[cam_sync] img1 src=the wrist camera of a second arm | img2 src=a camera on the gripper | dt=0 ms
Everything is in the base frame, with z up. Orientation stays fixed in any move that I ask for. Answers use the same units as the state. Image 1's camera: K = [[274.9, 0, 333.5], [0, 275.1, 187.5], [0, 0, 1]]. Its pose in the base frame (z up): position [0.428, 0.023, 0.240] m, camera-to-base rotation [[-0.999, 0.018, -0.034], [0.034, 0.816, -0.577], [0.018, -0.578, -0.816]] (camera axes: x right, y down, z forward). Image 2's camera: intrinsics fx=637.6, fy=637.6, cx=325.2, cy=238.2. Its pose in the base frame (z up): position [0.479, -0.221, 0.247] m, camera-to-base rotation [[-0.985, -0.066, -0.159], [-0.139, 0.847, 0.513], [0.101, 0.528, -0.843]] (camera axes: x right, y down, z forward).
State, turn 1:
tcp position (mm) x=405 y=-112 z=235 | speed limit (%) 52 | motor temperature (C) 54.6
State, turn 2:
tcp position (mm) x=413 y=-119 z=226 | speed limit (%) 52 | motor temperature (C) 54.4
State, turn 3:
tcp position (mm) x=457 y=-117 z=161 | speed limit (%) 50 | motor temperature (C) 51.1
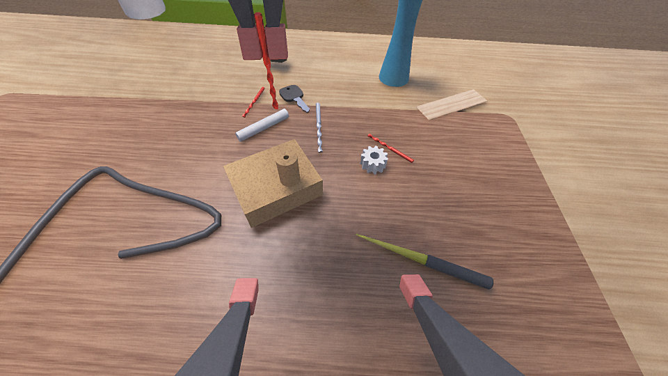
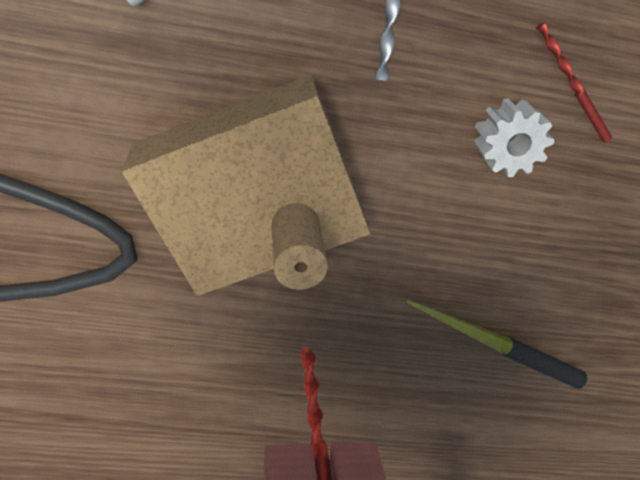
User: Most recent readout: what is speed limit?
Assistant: 50%
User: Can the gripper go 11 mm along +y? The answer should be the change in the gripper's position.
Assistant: x=0 y=11 z=0
